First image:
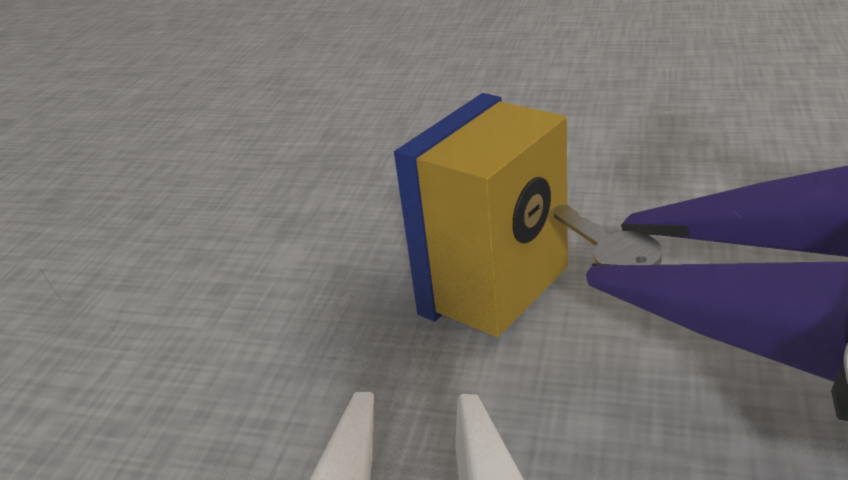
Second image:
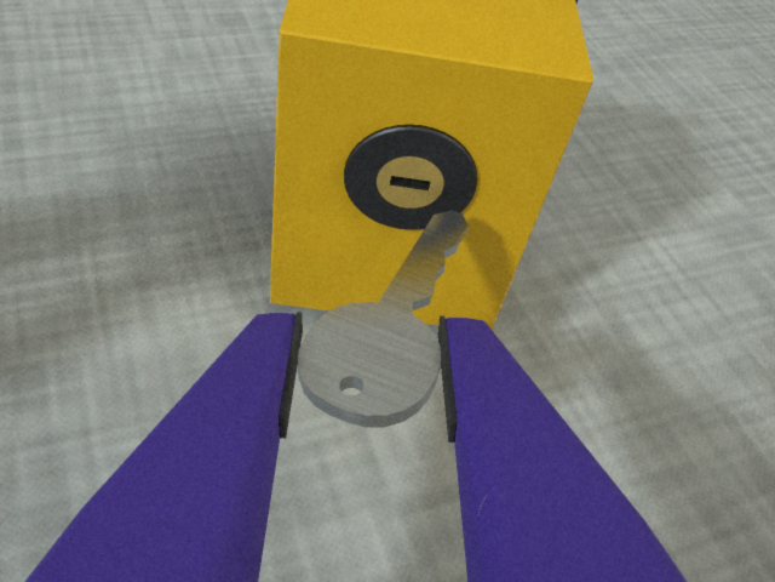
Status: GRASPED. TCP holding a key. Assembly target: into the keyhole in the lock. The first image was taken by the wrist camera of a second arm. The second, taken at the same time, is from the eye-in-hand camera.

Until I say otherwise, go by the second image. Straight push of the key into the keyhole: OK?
Not yet. Swing the key's back end 21° right and 4° farther from the camera, pivoting on its tip. Turn it 6° clockwise, as seen from its back end. Shift the key 10 mm left and 5 mm closer to the camera. Then slide it straight in.
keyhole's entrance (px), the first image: (533, 210)
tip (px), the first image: (557, 208)
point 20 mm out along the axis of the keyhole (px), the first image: (576, 223)
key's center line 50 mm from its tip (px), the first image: (641, 263)
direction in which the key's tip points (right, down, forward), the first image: [-0.50, -0.44, 0.75]
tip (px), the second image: (456, 216)
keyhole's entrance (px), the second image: (410, 183)
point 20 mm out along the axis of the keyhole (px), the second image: (406, 251)
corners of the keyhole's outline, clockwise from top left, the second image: (391, 175), (430, 181), (428, 190), (389, 184)
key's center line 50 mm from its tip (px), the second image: (351, 392)
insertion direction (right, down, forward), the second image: [0.06, -0.74, 0.67]
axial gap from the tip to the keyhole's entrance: 5 mm
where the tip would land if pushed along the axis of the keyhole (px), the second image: (456, 201)
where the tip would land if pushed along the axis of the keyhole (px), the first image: (547, 205)
